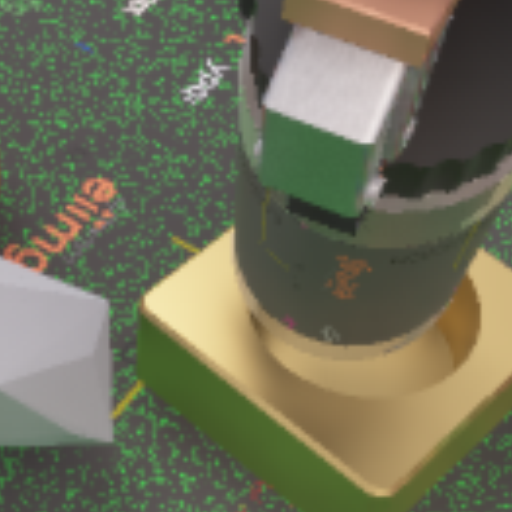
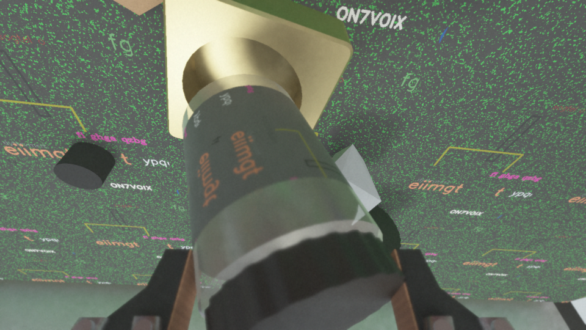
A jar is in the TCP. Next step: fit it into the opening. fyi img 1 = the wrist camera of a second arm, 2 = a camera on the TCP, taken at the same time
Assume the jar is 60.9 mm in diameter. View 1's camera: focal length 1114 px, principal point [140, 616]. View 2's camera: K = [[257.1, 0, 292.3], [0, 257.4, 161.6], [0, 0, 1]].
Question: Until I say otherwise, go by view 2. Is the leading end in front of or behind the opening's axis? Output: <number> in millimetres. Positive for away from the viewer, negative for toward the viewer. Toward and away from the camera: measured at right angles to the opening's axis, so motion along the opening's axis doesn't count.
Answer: 8

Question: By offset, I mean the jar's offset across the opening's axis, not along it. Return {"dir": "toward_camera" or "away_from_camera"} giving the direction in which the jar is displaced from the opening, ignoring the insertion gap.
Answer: {"dir": "away_from_camera"}

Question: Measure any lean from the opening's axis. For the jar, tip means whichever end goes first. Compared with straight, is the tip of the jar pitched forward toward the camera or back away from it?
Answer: The tip is pitched back away from the camera.

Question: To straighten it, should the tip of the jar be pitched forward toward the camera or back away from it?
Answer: The tip should be pitched forward toward the camera.

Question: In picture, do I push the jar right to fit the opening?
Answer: No

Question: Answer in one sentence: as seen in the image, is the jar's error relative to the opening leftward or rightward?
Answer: Its error is rightward.

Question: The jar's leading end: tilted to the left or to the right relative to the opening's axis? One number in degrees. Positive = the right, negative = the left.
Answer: -17.9

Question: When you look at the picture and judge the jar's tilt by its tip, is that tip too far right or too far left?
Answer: The tip is too far left.
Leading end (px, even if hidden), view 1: [346, 253]
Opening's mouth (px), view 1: [363, 302]
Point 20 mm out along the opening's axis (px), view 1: [380, 250]
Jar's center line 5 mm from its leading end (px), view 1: [348, 245]
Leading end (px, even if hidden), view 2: [242, 126]
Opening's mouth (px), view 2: [243, 97]
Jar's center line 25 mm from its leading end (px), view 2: [253, 155]
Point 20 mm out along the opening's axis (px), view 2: [238, 120]
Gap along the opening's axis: 14 mm
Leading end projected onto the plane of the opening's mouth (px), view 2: [245, 109]
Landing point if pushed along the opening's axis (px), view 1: [335, 290]

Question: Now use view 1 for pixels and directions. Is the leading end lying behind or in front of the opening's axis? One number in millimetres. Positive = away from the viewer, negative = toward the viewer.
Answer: 1

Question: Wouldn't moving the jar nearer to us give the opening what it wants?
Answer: Yes
